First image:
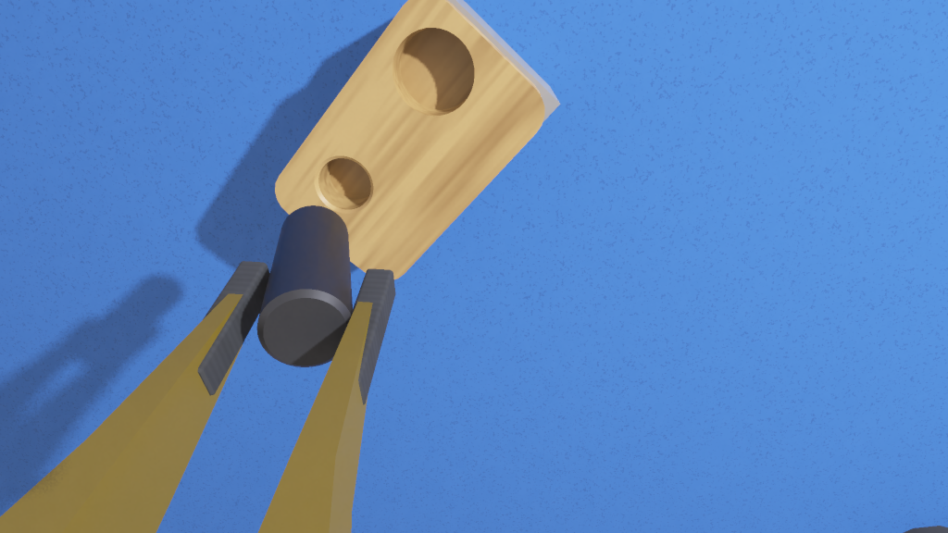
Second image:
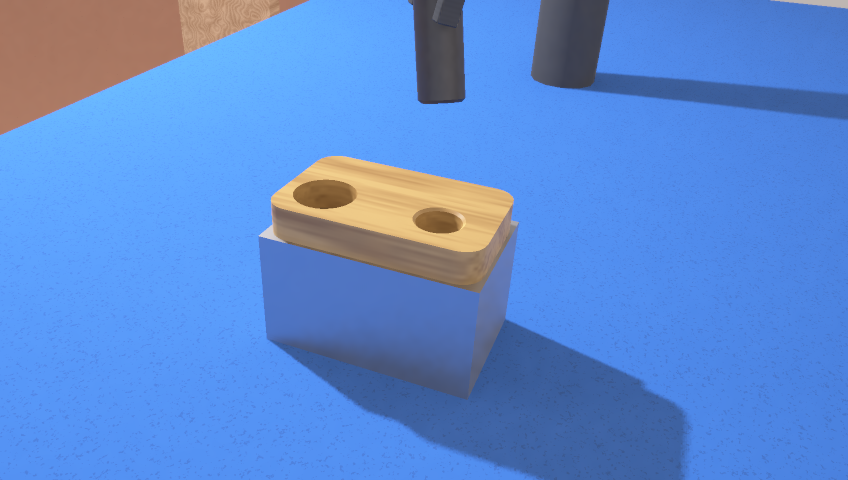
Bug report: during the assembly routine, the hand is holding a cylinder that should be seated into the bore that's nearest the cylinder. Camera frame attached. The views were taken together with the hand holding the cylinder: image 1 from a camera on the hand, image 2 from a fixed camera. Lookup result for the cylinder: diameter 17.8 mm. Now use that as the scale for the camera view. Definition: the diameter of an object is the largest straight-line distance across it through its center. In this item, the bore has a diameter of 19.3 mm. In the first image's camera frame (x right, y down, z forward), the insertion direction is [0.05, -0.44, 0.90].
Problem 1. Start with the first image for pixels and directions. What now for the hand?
Swing the cylinder's back end 17.3° left, pivoting on its tip. Shift the cylinder 6 mm left. Then guide it straight in.
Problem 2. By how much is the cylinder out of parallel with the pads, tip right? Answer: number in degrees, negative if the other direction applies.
-17.3
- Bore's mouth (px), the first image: [343, 185]
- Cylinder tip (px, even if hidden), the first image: [315, 234]
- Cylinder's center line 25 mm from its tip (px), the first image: [311, 273]
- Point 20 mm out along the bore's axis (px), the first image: [325, 203]
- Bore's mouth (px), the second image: [439, 220]
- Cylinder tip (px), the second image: [441, 102]
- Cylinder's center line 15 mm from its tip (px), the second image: [440, 60]
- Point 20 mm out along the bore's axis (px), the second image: [442, 174]
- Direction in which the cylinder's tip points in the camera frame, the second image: [0.05, 0.97, 0.25]
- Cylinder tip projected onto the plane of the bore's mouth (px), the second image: [434, 213]
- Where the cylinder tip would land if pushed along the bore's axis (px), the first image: [360, 185]
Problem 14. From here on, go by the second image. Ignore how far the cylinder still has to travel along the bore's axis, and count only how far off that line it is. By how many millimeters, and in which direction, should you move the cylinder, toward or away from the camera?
5 mm toward the camera
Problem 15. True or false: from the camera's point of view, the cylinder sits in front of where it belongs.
False
